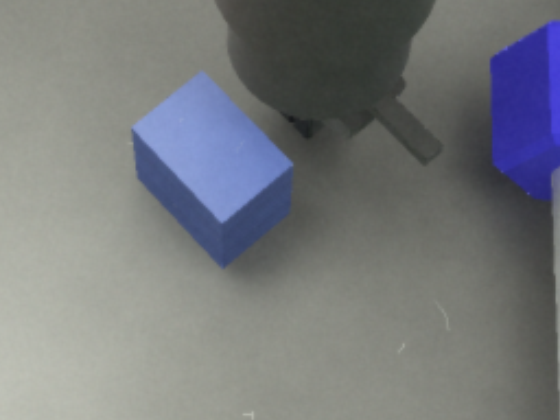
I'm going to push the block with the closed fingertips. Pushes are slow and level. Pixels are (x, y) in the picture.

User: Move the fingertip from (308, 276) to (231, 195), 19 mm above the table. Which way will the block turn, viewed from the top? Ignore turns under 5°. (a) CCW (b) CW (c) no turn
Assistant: c
